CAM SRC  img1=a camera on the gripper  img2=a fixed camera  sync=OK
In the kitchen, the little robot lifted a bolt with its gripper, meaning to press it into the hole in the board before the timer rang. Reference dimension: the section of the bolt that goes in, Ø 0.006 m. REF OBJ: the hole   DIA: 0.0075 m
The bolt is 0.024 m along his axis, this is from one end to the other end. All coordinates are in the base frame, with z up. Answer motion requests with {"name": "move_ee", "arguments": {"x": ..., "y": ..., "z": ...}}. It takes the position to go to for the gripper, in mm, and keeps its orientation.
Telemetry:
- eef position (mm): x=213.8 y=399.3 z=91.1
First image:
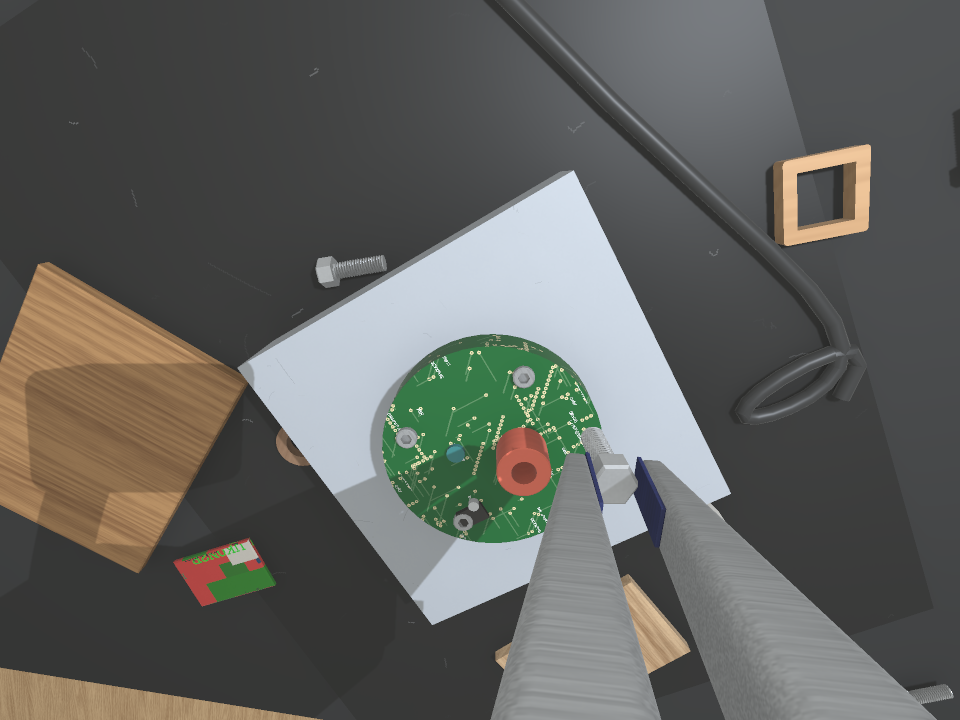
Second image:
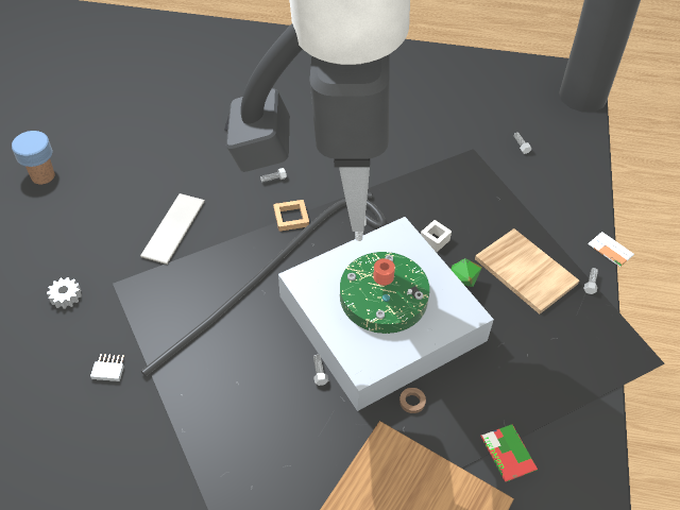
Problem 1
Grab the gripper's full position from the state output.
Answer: x=213.8 y=399.3 z=91.1
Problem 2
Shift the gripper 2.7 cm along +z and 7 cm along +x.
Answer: {"name": "move_ee", "arguments": {"x": 283.8, "y": 399.3, "z": 118.1}}
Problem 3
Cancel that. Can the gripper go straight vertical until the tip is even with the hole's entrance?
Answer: {"name": "move_ee", "arguments": {"x": 213.8, "y": 399.3, "z": 76.4}}
